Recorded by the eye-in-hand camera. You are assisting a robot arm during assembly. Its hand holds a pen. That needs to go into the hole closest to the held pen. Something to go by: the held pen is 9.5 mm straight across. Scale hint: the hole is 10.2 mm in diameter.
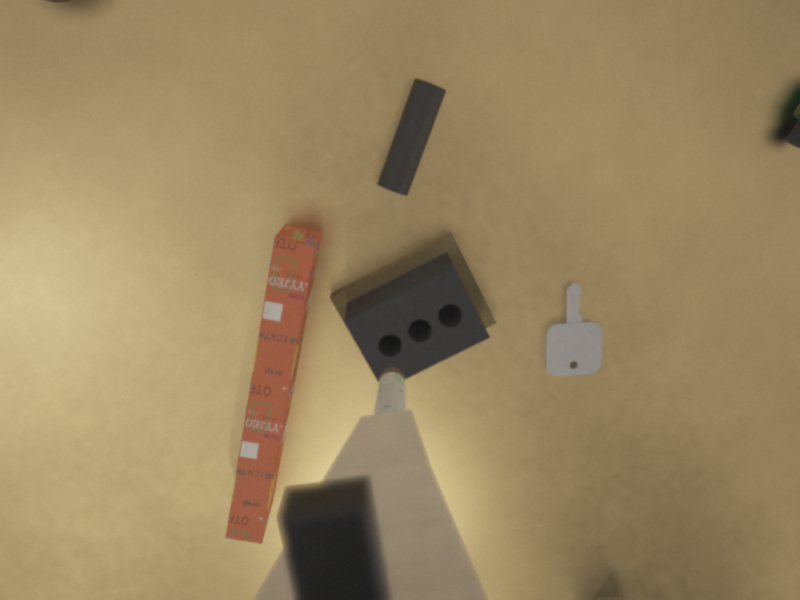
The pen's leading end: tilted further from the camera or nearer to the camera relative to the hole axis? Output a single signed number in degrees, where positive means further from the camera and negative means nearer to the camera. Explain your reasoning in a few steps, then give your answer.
If it were straight, the pen would be seen about 23° from end-on
It's seen about 11° from end-on
Its rear end leans 23 - 11 = 12° nearer to the camera, so its leading end points further from the camera
Answer: +12
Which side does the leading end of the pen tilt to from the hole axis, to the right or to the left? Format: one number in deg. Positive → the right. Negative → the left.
+1
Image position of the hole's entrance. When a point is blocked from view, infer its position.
(390, 345)
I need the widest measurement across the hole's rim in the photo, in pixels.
24
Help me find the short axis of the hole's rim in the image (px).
22
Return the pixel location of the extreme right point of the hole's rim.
(402, 345)
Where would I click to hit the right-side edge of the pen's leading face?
(402, 378)
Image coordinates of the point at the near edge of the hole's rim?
(389, 334)
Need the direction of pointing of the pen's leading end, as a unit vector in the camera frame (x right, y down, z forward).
[0.00, -0.07, 1.00]
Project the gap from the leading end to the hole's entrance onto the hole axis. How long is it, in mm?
37.4 mm
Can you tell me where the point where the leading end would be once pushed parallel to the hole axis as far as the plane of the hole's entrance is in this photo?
(390, 345)
